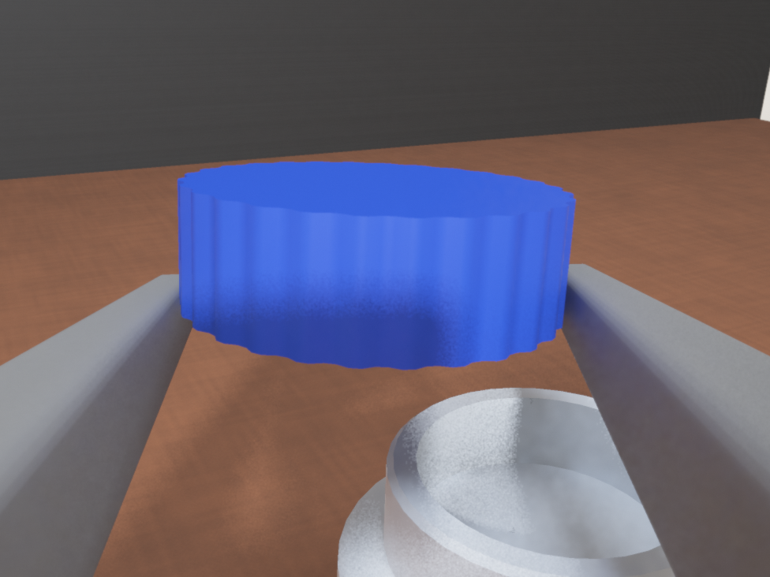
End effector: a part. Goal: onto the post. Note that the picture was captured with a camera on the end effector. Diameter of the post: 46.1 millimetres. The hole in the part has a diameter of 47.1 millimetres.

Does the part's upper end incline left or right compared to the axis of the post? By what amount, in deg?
0°
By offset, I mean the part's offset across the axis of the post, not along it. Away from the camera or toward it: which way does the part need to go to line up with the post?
toward
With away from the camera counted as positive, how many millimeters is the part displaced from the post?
2 mm
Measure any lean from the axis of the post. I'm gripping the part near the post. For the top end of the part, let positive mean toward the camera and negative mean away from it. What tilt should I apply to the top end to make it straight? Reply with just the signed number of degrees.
7
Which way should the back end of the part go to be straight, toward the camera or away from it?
Toward the camera, by 7°.
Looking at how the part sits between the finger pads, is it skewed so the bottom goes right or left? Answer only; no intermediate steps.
Left
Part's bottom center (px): [371, 302]
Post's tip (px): [552, 465]
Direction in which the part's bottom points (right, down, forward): [-0.04, 0.97, 0.24]
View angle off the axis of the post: 57°
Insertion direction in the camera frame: [-0.03, 0.93, 0.36]
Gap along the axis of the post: 21 mm
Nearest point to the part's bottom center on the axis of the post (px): [569, 325]
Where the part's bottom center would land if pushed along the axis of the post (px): [367, 437]
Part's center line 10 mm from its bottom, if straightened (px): [373, 233]
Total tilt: 7°
